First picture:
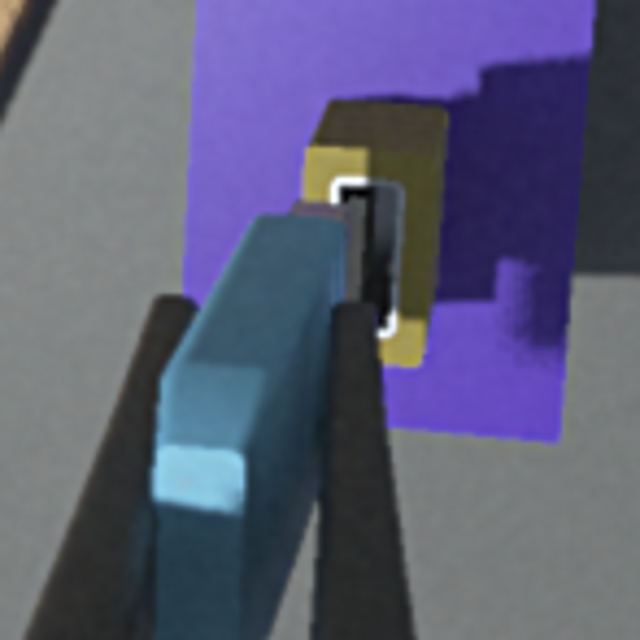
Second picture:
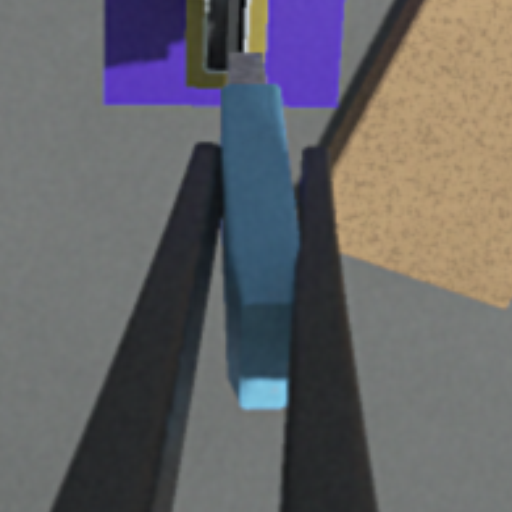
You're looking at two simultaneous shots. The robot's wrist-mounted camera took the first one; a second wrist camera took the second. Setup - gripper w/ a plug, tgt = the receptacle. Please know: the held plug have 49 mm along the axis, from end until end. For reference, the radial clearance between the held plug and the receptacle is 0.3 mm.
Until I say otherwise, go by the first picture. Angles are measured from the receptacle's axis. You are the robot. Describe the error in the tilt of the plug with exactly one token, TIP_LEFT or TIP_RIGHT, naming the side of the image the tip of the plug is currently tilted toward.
TIP_RIGHT
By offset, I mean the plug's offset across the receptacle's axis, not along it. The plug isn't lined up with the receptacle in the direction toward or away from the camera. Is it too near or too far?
Too near
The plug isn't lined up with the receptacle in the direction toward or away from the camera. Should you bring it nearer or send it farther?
Farther
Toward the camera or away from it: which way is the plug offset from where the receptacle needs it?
Toward
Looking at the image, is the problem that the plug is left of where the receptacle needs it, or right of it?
It's left of it.
